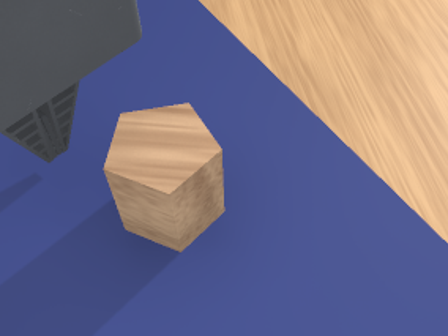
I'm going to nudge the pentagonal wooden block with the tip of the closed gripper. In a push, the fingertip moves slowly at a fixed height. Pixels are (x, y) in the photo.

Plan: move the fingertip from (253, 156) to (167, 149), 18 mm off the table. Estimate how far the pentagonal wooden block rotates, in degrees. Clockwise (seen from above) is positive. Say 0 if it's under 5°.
-27

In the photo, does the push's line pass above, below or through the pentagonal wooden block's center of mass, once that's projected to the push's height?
Above it

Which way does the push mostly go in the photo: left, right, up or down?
left
